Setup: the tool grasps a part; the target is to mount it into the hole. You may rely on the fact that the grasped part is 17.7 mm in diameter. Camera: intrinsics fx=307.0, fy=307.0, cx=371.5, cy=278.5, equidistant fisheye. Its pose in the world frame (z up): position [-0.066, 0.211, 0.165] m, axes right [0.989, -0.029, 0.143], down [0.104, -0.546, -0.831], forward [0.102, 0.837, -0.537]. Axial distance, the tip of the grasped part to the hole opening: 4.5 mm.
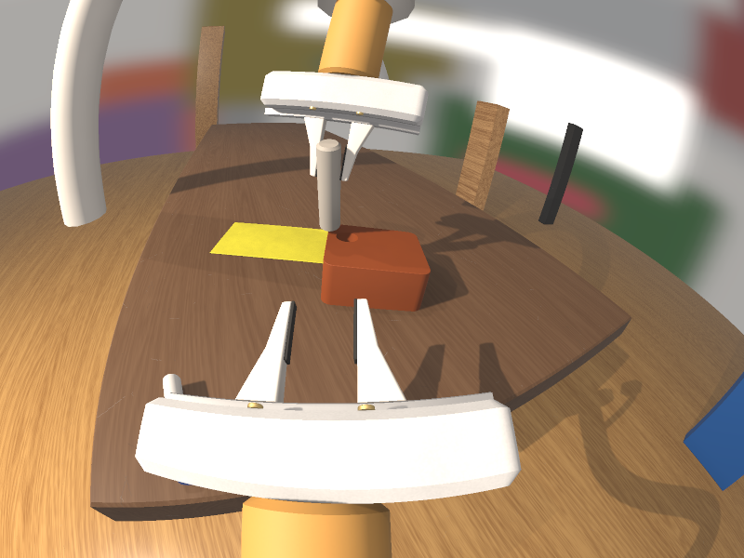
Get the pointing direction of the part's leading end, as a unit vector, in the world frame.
[0.07, 0.32, -0.94]
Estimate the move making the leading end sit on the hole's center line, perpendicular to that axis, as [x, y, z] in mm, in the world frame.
[15.7, -8.7, 0.0]
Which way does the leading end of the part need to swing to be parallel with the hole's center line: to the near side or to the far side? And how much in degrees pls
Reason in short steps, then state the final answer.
If it were straight, the part would be seen about 66° from end-on
It's seen about 48° from end-on
Its rear end leans 66 - 48 = 18° to the near side, so its leading end points to the far side
Answer: near side, 18°
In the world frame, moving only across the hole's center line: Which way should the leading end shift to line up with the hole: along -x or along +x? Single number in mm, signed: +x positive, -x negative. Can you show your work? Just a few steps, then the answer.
Move right ≈ 15.4 mm, along [1.00, 0.03, 0.00]
Move to the far side ≈ -9.1 mm, along [-0.03, 1.00, 0.00]
x: 15.4 × 1.0 + -9.1 × -0.03 = 15.7 mm
Answer: 15.7
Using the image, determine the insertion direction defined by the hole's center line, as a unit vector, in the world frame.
[0.00, 0.00, -1.00]
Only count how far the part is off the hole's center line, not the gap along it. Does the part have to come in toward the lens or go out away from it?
in
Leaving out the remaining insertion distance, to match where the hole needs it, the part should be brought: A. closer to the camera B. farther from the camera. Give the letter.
A
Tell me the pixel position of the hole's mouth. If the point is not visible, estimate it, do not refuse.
[347, 237]
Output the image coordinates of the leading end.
[330, 226]
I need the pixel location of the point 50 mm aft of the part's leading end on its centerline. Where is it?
[329, 177]
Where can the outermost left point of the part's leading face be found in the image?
[322, 225]
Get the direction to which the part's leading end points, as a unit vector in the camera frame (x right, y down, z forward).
[-0.08, 0.62, 0.78]
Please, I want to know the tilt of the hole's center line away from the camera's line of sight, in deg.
65°
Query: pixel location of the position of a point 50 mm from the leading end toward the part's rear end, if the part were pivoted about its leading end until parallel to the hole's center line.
[335, 169]
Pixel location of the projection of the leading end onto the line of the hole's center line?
[347, 232]
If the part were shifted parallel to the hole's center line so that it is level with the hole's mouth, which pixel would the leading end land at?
[329, 230]
